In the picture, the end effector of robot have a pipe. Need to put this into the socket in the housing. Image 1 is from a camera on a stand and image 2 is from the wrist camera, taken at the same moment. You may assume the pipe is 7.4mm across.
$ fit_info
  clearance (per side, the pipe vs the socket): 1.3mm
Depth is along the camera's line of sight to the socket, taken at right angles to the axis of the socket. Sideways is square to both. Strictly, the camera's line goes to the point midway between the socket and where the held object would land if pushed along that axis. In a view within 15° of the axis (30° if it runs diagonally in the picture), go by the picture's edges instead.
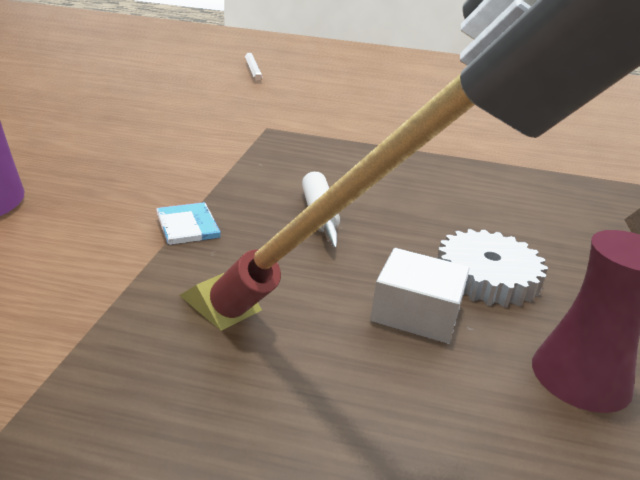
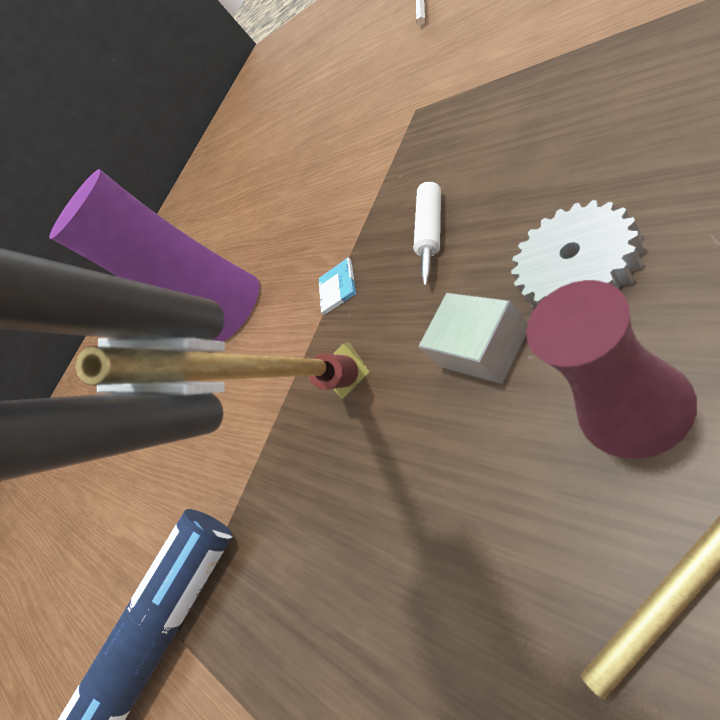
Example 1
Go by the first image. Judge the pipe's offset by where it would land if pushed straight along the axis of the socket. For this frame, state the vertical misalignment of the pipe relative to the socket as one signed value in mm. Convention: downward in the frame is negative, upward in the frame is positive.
+2.2 mm
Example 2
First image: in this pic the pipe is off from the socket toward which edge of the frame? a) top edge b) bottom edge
a
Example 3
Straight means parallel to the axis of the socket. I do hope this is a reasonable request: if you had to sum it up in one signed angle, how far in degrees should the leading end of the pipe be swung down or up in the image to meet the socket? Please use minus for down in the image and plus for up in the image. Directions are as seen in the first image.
-2°
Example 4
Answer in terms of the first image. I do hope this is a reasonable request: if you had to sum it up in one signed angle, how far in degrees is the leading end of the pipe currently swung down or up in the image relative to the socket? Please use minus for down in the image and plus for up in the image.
+2°
